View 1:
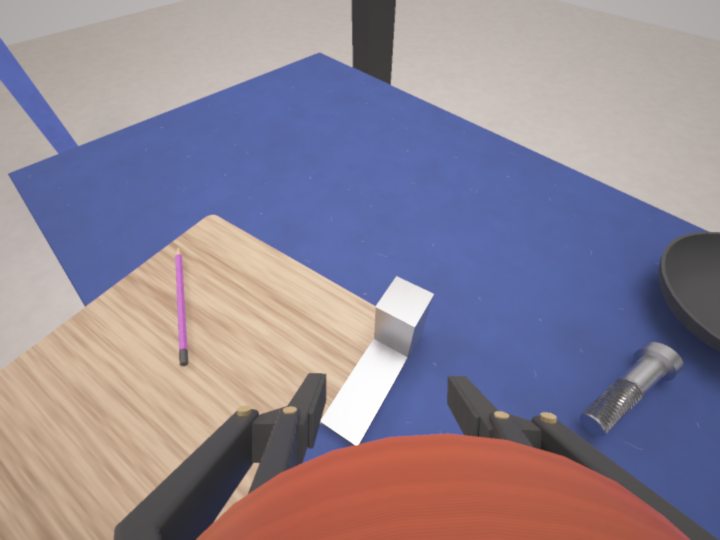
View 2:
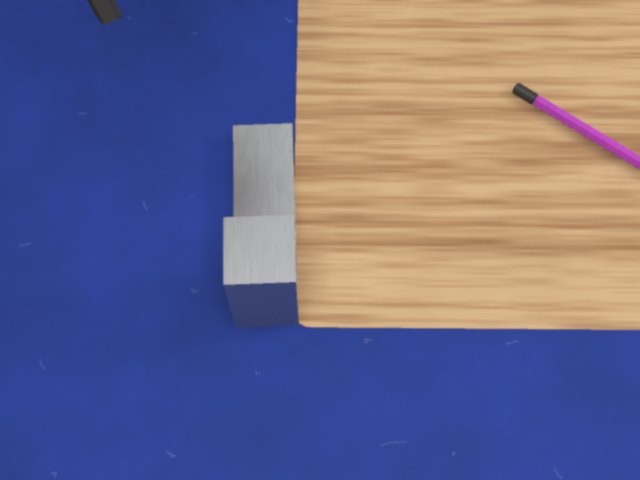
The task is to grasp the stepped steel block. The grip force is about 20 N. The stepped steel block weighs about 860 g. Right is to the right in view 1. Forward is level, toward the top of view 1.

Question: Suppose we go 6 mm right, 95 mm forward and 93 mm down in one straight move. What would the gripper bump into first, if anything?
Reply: The stepped steel block
